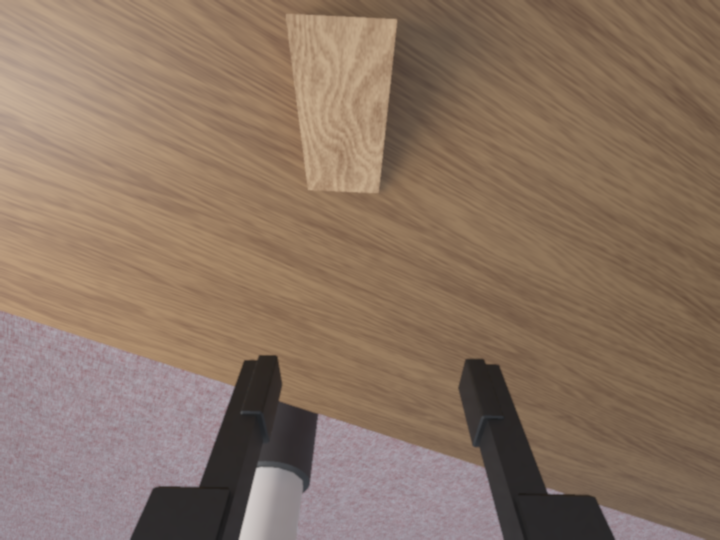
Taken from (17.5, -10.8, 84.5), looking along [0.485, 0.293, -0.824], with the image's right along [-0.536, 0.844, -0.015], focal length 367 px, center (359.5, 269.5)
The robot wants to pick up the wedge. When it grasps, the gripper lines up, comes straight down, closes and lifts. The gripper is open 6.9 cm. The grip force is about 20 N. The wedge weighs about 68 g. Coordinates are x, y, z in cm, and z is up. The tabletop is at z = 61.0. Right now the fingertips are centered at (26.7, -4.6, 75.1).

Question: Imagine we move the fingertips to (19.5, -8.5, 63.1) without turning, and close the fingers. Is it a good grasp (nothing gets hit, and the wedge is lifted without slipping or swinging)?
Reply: No

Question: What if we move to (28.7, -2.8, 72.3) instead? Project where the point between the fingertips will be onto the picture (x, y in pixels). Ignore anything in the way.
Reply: (378, 361)

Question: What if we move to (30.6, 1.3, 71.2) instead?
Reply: (419, 392)

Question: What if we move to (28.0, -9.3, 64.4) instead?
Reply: (293, 212)

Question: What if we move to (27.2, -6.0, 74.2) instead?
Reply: (333, 347)

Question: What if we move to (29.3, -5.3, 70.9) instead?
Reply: (330, 328)

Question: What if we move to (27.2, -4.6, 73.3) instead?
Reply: (364, 344)

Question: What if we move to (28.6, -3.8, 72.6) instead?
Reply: (362, 356)
